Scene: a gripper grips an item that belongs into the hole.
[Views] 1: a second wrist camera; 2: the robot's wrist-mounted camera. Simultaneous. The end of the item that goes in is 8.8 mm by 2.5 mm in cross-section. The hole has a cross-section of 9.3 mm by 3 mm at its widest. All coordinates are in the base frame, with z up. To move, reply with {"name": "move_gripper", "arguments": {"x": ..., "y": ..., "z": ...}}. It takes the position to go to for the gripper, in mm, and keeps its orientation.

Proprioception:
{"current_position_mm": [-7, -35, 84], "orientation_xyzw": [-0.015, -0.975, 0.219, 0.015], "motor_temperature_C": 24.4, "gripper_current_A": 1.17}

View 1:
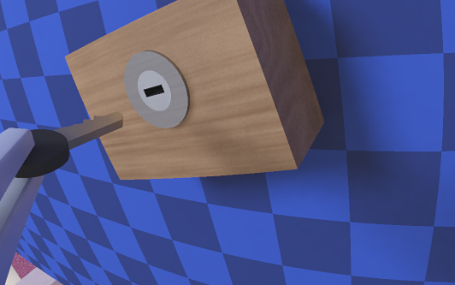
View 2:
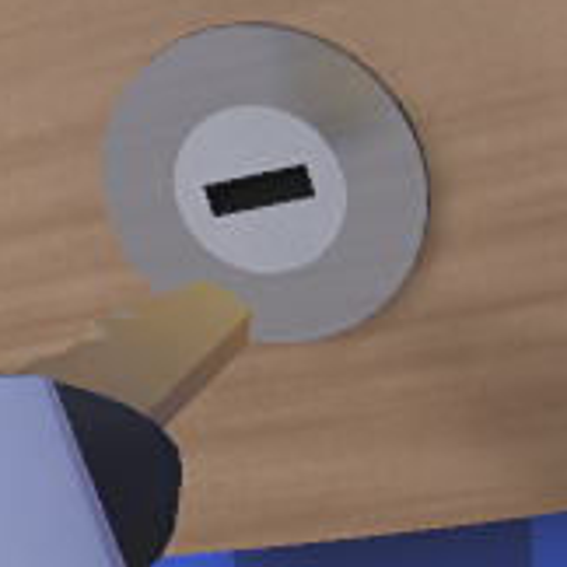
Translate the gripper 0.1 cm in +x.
{"name": "move_gripper", "arguments": {"x": -6, "y": -35, "z": 84}}
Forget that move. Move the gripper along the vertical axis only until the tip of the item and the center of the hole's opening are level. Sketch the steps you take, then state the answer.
Now at [-7, -35, 84]
Move by [0, 0, -18]
x: -7 + 0 = -7
y: -35 + 0 = -35
z: 84 - 18 = 66
=> {"name": "move_gripper", "arguments": {"x": -7, "y": -35, "z": 66}}
